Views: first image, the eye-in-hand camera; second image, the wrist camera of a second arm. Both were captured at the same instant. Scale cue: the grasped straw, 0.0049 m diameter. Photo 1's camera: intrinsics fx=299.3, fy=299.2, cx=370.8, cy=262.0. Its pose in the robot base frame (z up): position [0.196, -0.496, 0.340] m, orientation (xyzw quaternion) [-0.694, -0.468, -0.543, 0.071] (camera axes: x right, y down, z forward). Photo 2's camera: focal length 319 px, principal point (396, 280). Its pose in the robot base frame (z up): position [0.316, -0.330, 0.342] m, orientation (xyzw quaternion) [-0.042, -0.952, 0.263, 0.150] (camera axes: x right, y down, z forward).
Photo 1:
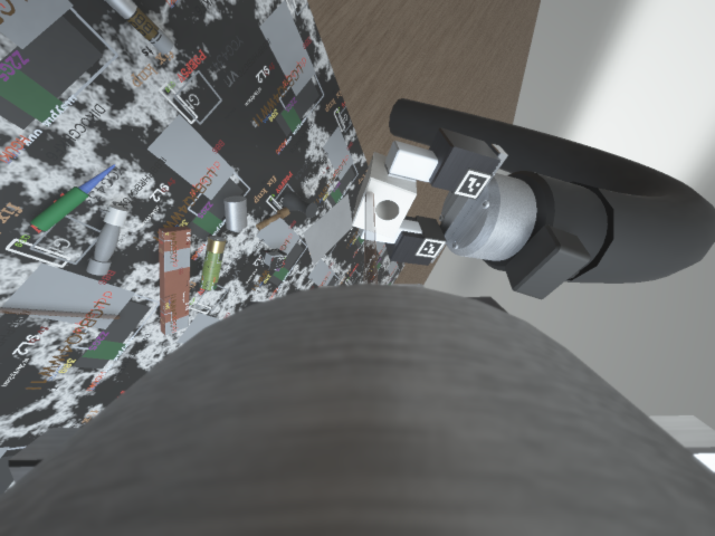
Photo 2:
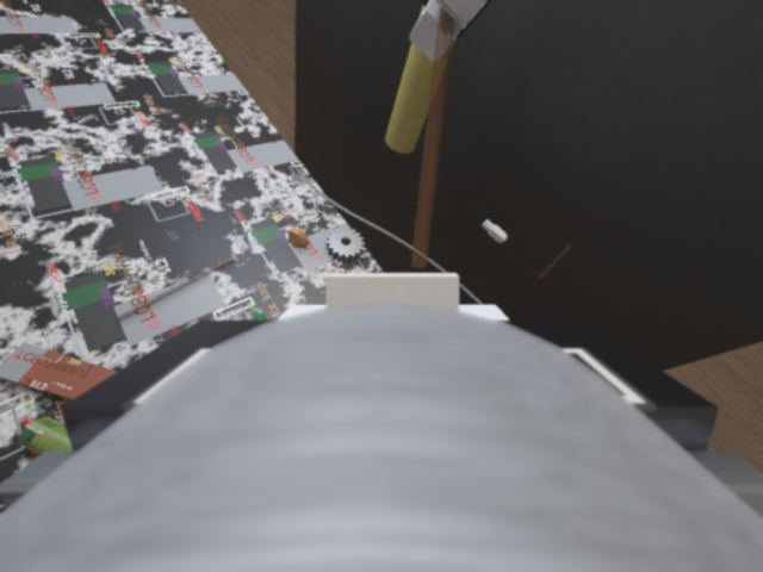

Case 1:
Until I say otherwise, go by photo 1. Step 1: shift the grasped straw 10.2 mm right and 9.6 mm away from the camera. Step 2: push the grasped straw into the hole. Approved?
Not yet. Swing the grasped straw's rear end 4° left and 5° away from the camera, pivoting on its tip. Then make that move, and guide it straight in.
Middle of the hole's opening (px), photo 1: (387, 210)
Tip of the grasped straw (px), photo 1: (369, 195)
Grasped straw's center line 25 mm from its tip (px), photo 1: (370, 219)
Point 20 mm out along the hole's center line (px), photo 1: (386, 232)
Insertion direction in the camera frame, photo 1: [0.07, -0.68, 0.73]
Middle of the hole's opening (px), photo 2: (398, 274)
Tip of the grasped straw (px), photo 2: (418, 267)
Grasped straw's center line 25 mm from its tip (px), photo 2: (427, 188)
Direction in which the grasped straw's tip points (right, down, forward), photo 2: [-0.11, 0.99, 0.05]
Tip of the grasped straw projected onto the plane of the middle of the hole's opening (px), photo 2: (418, 274)
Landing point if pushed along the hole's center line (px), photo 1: (370, 193)
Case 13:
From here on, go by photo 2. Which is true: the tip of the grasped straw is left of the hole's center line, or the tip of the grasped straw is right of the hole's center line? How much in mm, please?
5.9 mm right
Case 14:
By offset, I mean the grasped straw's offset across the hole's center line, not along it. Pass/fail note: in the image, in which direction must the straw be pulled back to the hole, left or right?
Left
